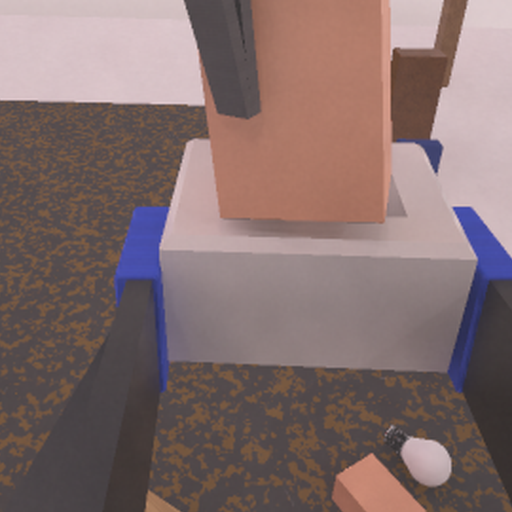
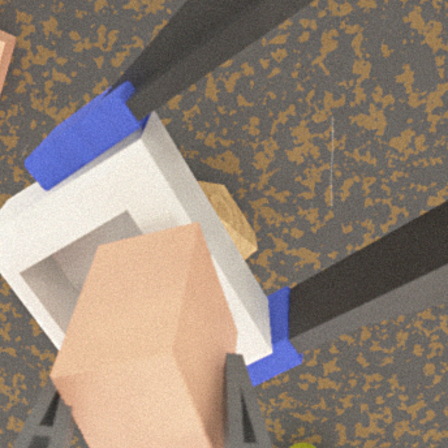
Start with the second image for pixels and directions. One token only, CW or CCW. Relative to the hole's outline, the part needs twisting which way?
CCW
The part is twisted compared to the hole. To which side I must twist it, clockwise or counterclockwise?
Counterclockwise
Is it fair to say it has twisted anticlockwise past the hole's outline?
No
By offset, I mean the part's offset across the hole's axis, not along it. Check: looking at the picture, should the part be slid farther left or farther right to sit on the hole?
Farther left
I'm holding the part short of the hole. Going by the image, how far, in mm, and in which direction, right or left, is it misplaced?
10 mm, right
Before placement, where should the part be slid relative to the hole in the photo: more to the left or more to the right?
It should be slid more to the left.
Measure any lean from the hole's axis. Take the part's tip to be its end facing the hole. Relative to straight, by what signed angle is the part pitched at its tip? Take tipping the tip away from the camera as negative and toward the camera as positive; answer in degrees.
+11°
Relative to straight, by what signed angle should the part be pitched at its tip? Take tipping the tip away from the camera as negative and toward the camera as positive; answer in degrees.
-11°
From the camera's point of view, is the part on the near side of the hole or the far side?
The near side.
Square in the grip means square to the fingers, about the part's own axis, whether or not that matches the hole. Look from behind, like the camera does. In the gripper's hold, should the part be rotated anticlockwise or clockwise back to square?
It should be rotated clockwise by 24 degrees.
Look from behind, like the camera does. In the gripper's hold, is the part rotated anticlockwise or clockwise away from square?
It's rotated anticlockwise by 24 degrees.
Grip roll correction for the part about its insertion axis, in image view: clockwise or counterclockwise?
clockwise
